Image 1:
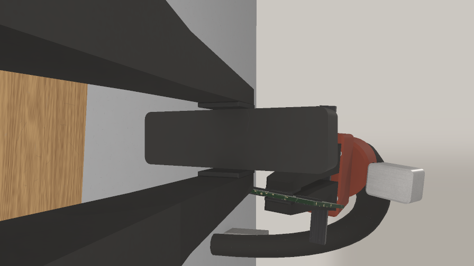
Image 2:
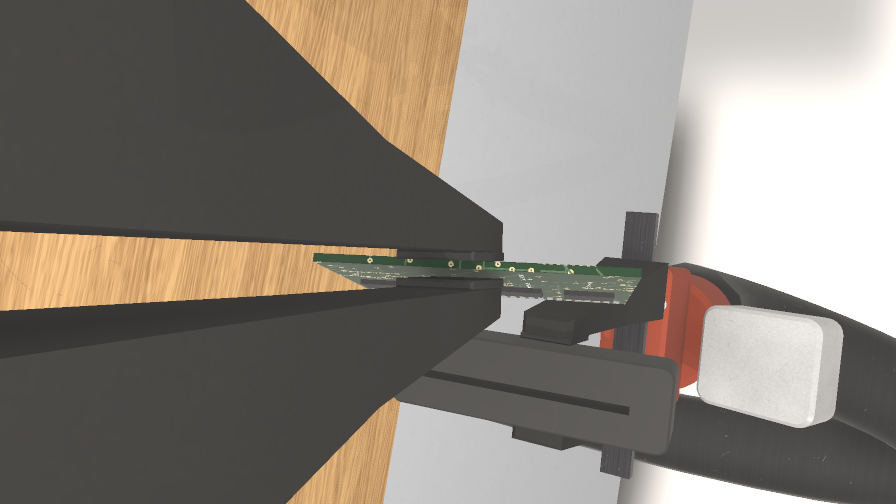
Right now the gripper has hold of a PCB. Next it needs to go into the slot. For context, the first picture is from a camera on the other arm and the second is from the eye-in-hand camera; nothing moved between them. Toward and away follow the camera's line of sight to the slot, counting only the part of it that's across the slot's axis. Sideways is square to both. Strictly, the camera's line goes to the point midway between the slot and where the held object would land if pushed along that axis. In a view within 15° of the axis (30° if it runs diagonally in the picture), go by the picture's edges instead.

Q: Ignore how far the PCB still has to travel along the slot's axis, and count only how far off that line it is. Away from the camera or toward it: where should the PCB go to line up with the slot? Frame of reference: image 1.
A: Toward it

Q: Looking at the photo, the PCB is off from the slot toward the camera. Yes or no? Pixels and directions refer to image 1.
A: No

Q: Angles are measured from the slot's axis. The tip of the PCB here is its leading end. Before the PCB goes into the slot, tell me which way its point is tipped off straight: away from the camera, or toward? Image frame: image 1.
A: Away

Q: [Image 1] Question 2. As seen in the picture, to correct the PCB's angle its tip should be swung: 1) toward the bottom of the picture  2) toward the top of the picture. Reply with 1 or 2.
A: 1

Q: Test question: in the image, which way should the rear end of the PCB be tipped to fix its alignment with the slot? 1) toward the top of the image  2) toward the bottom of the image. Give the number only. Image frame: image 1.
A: 1

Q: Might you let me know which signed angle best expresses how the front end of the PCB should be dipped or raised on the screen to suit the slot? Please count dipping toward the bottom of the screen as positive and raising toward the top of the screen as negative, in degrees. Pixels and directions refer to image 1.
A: +14°

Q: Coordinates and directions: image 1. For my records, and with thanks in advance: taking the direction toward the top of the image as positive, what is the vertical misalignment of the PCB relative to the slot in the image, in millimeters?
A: -23.7 mm

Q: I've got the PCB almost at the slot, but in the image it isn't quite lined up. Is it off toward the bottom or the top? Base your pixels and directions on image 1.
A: bottom
